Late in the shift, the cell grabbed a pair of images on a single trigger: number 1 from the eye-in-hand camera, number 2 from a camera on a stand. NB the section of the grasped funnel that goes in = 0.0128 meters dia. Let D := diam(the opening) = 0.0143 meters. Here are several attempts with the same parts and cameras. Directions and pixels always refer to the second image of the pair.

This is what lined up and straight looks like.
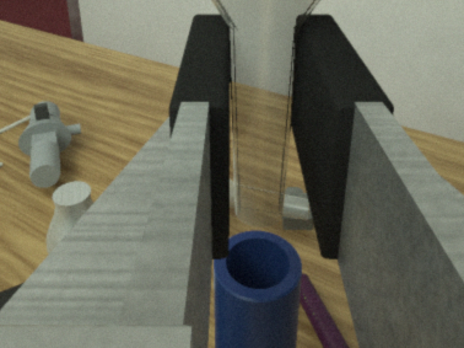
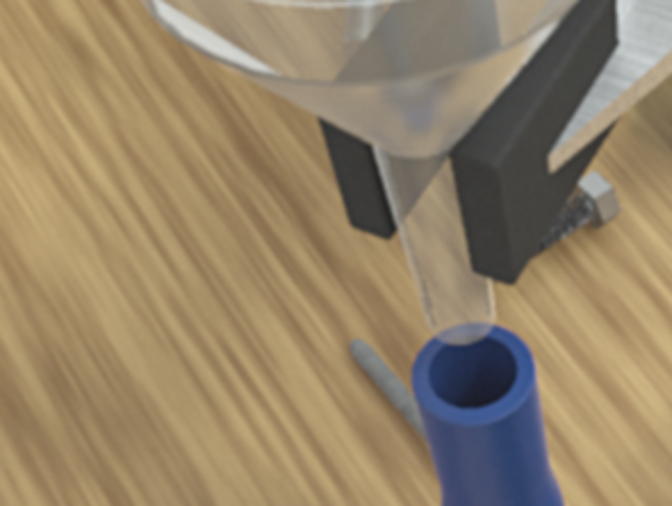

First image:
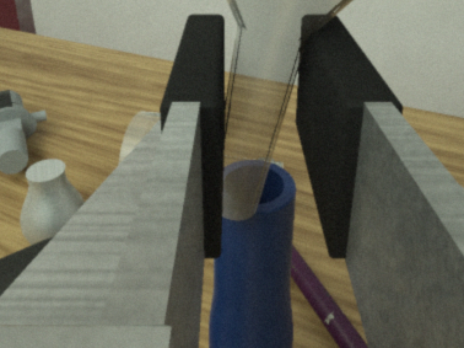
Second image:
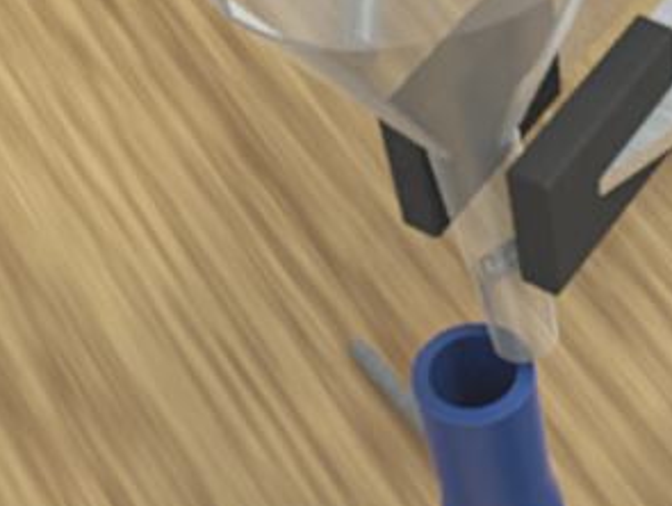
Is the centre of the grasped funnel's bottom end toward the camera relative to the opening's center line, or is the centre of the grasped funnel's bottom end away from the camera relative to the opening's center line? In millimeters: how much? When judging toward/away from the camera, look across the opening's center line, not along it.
3.2 mm away
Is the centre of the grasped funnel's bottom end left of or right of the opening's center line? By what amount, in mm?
9.3 mm right
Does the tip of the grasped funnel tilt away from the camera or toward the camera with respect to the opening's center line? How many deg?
9 degrees toward
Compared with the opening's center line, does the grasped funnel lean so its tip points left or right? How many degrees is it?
4 degrees right
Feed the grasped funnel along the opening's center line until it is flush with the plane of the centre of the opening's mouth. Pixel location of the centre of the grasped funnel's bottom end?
(527, 345)
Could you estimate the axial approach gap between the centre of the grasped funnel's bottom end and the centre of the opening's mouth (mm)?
1.8

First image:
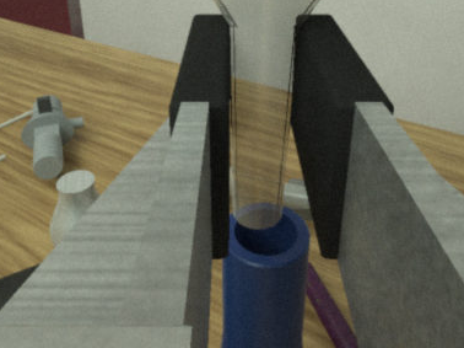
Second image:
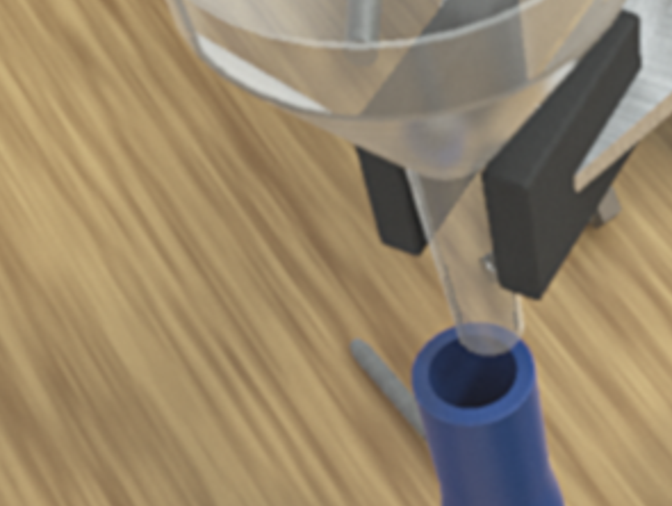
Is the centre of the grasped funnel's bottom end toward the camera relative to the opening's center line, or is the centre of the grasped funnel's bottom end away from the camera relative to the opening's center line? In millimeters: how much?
1.6 mm away
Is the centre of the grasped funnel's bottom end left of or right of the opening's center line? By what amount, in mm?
4.1 mm right
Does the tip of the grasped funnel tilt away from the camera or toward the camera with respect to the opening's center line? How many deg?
0 degrees
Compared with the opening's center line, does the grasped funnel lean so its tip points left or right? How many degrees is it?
1 degree right
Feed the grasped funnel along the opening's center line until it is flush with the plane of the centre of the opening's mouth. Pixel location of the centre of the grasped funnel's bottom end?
(496, 358)
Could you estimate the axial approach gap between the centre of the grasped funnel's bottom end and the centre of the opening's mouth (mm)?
8.5

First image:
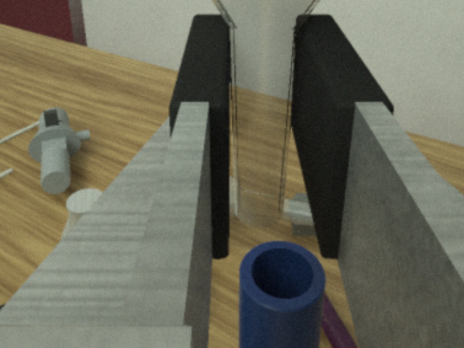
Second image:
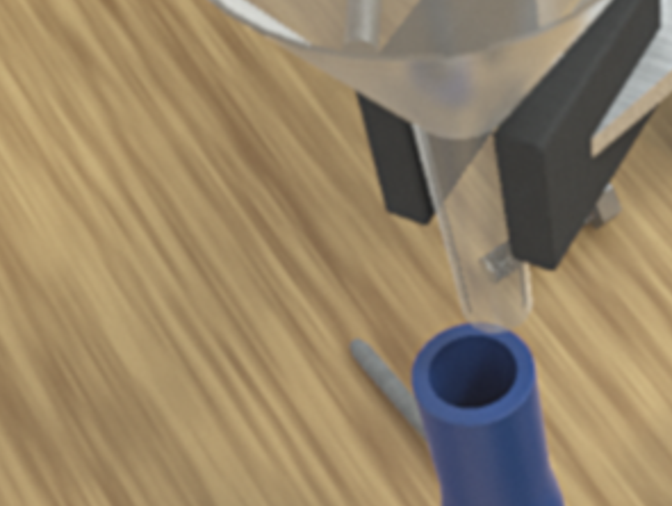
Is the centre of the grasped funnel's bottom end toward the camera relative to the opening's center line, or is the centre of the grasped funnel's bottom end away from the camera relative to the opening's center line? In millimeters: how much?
2.3 mm toward
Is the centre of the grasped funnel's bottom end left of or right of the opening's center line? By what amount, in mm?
5.6 mm right
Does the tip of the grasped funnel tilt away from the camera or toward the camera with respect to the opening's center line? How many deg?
0 degrees
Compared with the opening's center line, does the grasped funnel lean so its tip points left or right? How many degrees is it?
0 degrees
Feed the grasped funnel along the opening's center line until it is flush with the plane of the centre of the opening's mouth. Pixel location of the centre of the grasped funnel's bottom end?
(509, 376)
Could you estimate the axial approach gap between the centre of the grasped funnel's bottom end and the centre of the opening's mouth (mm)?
19.0

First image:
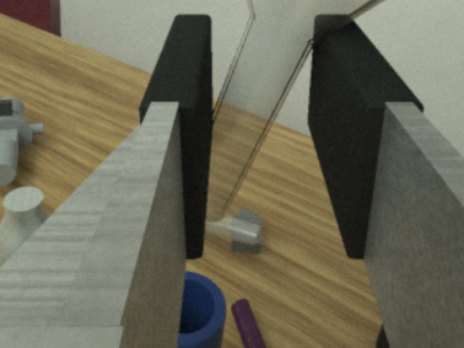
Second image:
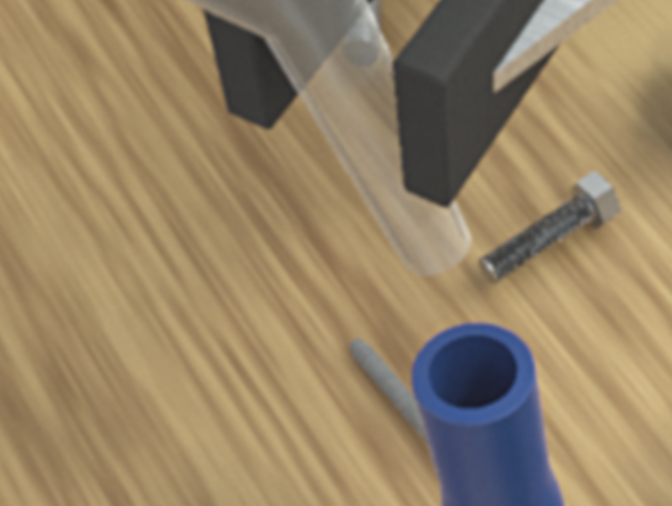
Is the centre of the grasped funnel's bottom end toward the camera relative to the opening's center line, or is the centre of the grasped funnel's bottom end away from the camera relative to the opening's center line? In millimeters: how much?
1.1 mm away
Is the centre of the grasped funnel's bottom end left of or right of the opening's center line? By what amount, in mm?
1.4 mm left
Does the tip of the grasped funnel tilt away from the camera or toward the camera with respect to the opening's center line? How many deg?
9 degrees toward
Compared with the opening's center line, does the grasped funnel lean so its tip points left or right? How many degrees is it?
12 degrees right
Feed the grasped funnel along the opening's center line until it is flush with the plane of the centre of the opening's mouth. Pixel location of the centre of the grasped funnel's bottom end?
(463, 367)
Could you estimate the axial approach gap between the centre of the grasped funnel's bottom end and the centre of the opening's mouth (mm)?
29.8

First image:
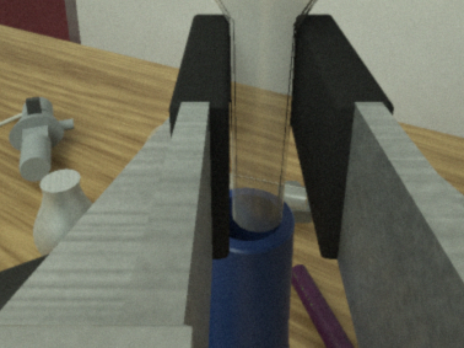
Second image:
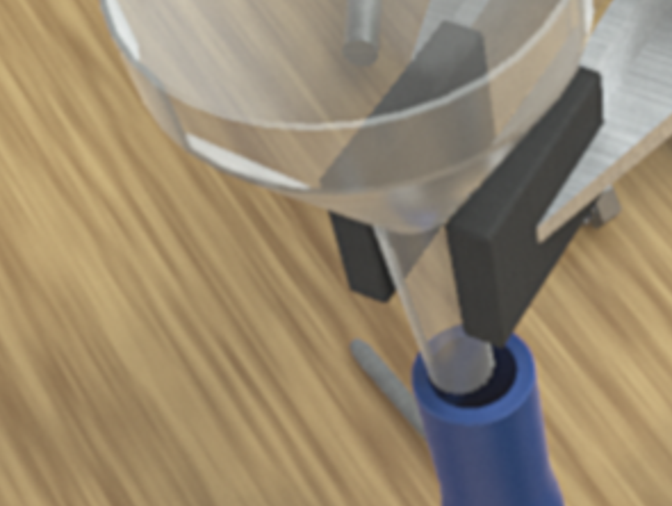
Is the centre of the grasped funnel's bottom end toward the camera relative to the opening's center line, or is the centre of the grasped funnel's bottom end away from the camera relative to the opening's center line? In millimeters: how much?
1.4 mm away
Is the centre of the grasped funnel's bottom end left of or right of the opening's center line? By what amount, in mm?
1.7 mm left
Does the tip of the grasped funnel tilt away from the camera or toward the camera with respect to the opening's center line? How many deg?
1 degree away
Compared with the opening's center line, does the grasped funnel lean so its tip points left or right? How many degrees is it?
2 degrees right
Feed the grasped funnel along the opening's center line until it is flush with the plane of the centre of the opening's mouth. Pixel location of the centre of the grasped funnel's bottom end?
(461, 366)
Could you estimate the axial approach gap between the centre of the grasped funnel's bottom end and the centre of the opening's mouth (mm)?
0.3
